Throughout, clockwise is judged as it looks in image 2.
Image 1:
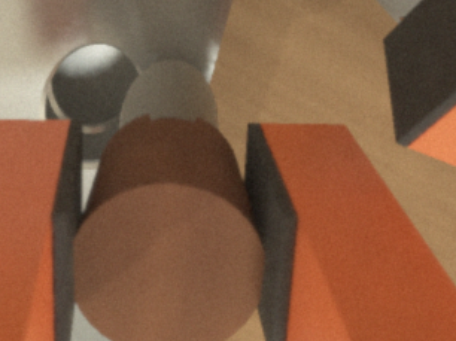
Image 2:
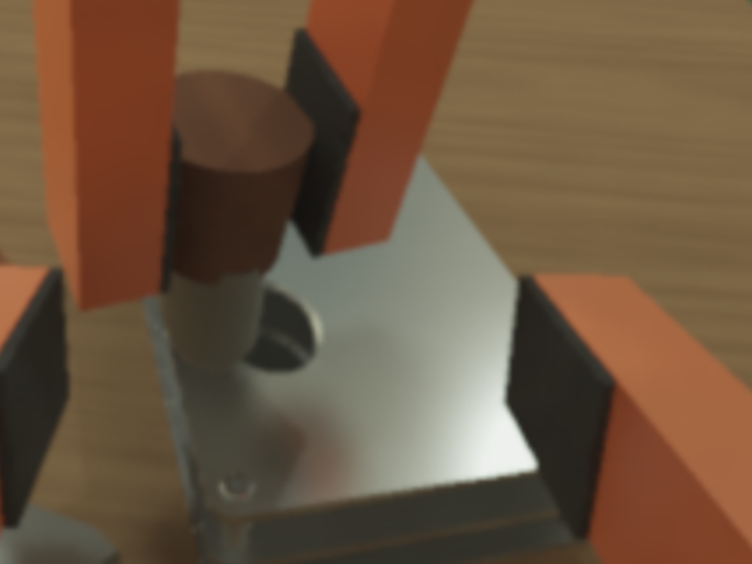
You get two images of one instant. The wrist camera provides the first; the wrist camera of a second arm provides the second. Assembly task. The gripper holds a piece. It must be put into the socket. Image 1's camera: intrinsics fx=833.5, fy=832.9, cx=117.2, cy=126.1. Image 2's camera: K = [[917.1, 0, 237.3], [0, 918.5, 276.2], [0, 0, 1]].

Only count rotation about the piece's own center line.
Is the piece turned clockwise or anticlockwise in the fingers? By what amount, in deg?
Clockwise, 1 degree
